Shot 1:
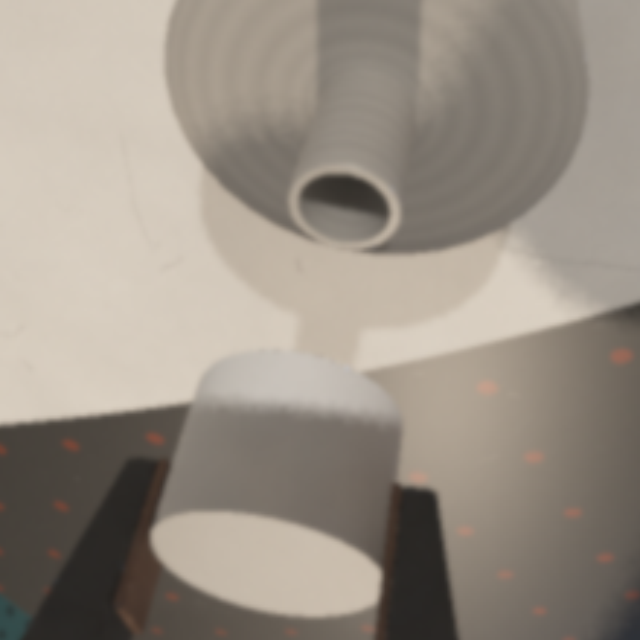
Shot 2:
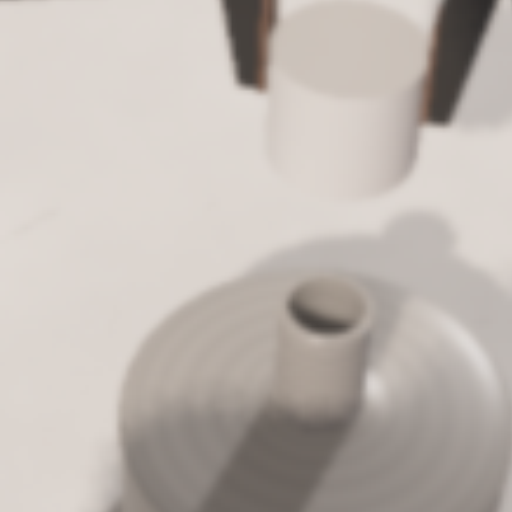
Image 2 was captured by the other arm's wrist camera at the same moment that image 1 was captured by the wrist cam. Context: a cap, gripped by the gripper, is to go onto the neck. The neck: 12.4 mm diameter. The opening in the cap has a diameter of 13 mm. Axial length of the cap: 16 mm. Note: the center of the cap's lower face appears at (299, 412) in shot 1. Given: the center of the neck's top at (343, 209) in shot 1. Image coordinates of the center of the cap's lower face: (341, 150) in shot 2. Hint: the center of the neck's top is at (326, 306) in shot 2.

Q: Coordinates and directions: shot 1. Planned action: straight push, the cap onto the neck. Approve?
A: Yes. It's lined up and straight, so guide it straight on.
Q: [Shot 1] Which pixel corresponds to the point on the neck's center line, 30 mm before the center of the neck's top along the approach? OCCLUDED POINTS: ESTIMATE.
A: (292, 436)
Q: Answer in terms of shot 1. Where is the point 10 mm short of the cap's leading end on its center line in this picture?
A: (279, 509)
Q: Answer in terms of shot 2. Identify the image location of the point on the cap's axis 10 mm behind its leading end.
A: (346, 85)
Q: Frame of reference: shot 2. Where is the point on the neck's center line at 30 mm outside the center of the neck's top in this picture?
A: (342, 131)
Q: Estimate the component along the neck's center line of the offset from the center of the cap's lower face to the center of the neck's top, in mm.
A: 27
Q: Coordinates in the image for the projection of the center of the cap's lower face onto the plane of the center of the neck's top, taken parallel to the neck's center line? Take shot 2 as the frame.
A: (327, 307)
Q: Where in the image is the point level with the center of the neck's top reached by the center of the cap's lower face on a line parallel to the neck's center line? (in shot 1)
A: (345, 210)
